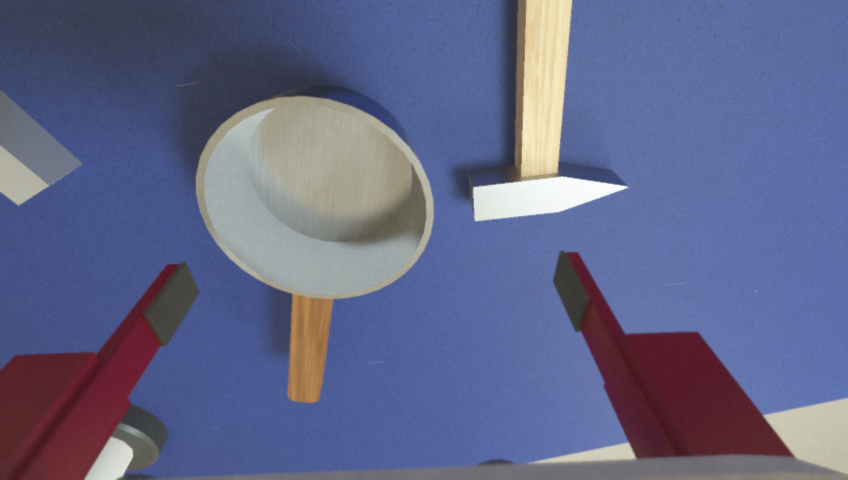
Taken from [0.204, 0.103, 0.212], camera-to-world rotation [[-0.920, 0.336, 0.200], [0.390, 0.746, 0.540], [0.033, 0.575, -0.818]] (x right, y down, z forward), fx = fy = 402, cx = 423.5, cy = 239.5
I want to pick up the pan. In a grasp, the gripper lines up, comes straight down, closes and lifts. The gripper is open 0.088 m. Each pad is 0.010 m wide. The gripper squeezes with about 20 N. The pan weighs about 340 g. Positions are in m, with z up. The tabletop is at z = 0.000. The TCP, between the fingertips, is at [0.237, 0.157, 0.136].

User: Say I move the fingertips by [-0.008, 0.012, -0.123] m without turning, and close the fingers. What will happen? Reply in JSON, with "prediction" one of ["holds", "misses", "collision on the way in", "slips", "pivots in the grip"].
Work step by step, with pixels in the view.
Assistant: Open fingertips: [330, 130] and [504, 125]
Their height above the table: 0.013 m
Way in: clear.
The fingers overlap it by 0.032 m from their tips.
Width at the pads: 0.014 m
Once gripped, the pads press on it about 30° from head-on.
Weight: about 340 g
Center of mass: [326, 202], 0.059 m horizontally from the middle of where it's gripped
That's more twist than the pads can resist.
Answer: {"prediction": "pivots in the grip"}

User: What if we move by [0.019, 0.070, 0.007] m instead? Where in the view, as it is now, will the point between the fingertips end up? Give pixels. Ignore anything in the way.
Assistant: [419, 452]

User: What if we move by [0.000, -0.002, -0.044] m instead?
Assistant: [382, 182]

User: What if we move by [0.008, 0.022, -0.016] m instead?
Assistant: [390, 298]
